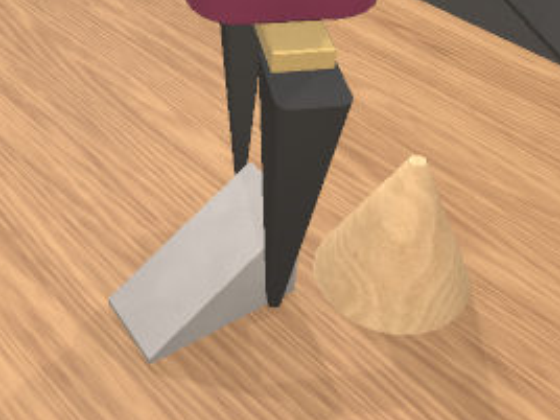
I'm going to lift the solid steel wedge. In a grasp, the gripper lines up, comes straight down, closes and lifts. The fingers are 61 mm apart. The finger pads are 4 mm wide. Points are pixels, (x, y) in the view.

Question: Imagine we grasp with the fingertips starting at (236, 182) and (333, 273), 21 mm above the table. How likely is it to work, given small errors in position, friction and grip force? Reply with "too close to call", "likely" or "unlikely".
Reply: too close to call
